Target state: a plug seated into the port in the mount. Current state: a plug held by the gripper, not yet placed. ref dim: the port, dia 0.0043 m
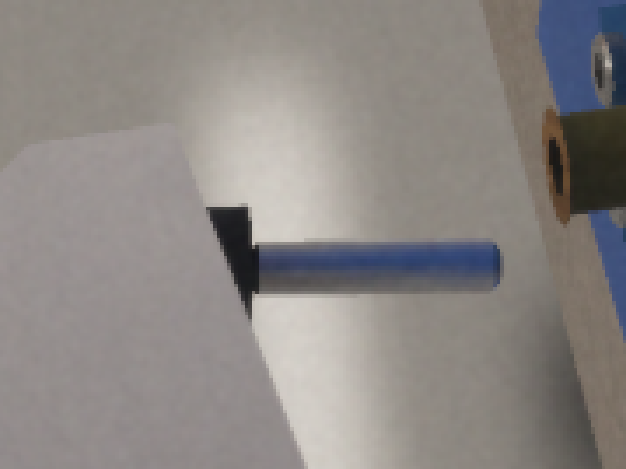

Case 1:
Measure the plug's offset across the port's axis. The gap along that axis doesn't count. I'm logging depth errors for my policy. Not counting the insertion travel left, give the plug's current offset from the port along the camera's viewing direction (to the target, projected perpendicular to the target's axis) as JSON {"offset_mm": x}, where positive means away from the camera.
{"offset_mm": 3.6}
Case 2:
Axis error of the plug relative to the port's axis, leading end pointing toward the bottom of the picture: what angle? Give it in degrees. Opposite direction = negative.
7
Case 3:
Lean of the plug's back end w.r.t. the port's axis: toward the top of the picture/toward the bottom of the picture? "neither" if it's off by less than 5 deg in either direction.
up
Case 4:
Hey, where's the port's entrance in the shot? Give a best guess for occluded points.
(556, 165)
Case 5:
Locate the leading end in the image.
(497, 265)
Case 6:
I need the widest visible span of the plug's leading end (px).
38 px
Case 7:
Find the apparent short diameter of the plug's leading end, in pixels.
9 px
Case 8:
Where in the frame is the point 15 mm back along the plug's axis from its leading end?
(290, 268)
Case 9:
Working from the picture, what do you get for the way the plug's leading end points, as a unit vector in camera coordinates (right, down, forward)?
[1.00, -0.01, -0.02]
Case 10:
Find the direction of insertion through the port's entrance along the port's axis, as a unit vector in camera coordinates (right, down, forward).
[0.98, -0.14, -0.10]
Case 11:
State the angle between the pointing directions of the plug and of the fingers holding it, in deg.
92 deg
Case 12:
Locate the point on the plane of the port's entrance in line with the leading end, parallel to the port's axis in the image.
(559, 256)
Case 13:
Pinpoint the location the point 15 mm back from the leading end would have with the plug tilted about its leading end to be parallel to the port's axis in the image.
(292, 294)
